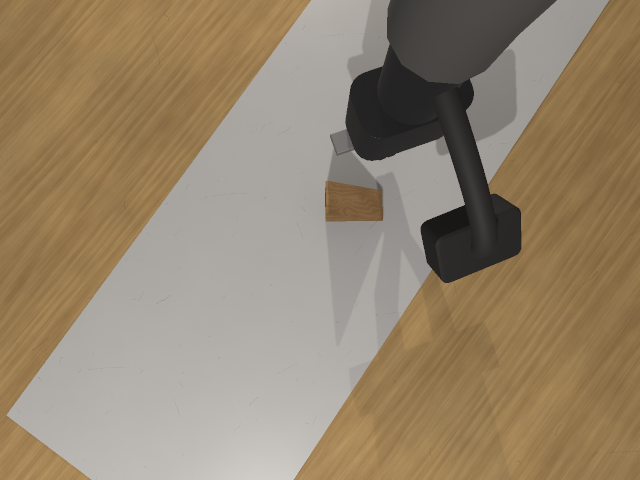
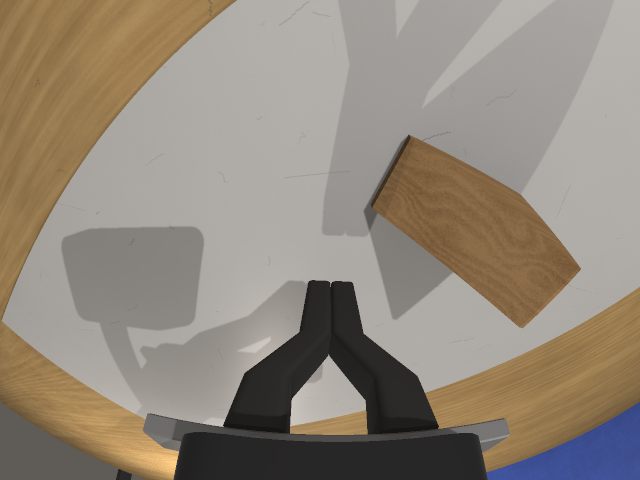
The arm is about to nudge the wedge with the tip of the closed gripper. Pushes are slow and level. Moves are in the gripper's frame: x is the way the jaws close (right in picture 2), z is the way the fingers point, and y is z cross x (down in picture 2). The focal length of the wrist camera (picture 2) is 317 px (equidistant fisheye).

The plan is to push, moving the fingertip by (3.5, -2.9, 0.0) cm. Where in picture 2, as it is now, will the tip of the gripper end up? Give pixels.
(442, 236)

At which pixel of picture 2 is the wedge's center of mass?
(482, 228)

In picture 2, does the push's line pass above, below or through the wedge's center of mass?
Above it

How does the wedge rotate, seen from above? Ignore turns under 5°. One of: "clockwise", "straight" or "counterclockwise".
clockwise

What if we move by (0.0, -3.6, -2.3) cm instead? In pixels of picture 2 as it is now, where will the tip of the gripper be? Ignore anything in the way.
(340, 266)

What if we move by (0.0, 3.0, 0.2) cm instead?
(324, 337)
